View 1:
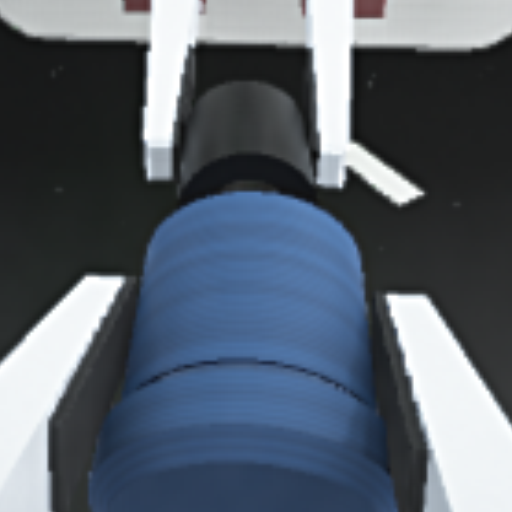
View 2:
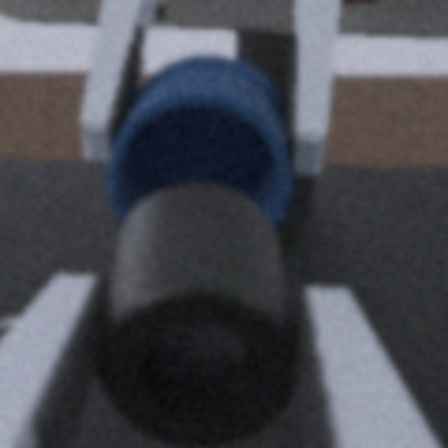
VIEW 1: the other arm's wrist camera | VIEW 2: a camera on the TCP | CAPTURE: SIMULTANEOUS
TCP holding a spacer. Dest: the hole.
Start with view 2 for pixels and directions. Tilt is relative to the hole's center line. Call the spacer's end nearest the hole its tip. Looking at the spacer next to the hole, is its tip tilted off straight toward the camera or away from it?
Its tip is tilted off toward the camera.
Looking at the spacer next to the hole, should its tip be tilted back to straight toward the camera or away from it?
Its tip should be tilted back away from the camera.
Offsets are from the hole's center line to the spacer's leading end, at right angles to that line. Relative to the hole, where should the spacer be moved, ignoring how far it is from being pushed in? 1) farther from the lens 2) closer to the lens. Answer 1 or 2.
2
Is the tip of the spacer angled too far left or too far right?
Too far left
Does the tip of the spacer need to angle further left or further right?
Further right
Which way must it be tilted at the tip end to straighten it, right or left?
right
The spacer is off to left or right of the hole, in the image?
Right
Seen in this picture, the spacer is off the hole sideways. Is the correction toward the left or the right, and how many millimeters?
Toward the left, 1 mm
